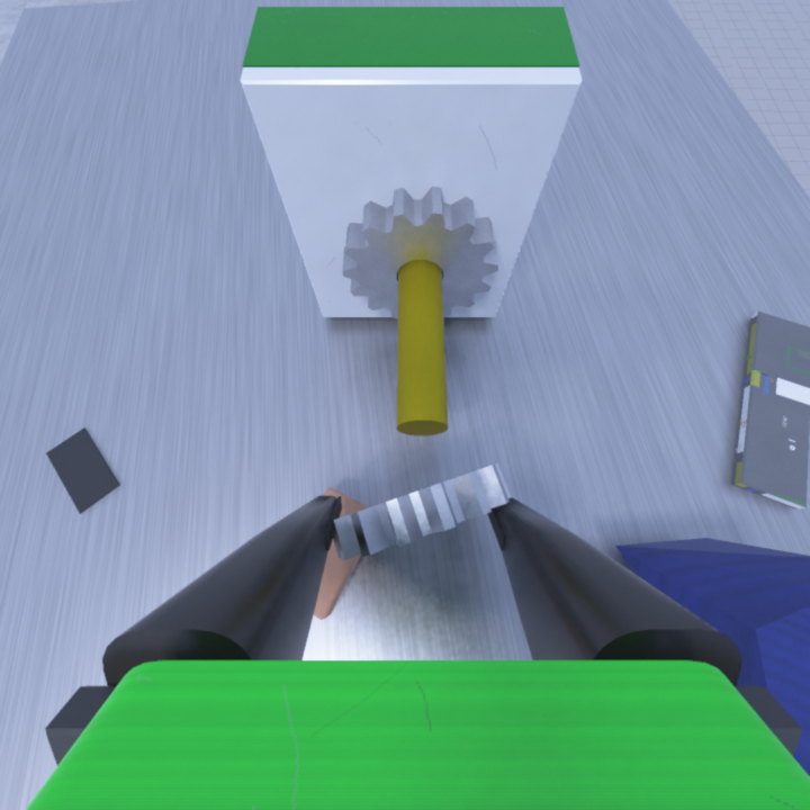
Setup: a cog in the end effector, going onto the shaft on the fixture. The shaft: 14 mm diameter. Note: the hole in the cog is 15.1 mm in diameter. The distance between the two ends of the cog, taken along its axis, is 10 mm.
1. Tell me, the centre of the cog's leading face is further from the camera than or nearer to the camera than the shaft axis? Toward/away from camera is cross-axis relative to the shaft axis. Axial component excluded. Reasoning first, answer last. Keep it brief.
Leading end at (414, 492), shaft at (422, 428)
Gap along the axis ≈ 15.4 mm
Pushed straight on, it lands at (413, 439)
Its miss has a component of 10.5 px further from the camera
Scale that way ≈ 1.05 px/mm
Offset = 10.5 / 1.05 = 10.0 mm
Answer: Further
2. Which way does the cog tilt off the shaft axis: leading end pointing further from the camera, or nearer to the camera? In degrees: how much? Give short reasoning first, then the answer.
If it were straight, the cog would be seen about 81° from end-on
It's seen about 90° from end-on
Its rear end leans 90 - 81 = 9° further from the camera, so its leading end points nearer to the camera
Answer: Nearer, 9 degrees
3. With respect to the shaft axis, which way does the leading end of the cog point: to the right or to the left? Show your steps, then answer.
Leading end at (414, 492)
10 mm back along its center line: (426, 527)
If it were straight, that would be at (414, 529)
The difference has a component of 11.6 px to the right
At about 3.67 px/mm, that's 11.6 / 3.67 = 3.2 mm
Its rear end leans asin(3.2 / 10) = 19° that way, so its leading end points to the left
Answer: Left
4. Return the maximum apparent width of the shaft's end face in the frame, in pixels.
52 px
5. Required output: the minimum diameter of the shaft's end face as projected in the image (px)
16 px
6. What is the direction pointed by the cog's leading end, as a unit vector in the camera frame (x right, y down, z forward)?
[-0.32, -0.92, 0.22]
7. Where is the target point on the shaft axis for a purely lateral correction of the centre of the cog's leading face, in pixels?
(423, 485)
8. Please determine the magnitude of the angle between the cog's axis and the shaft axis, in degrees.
20 degrees
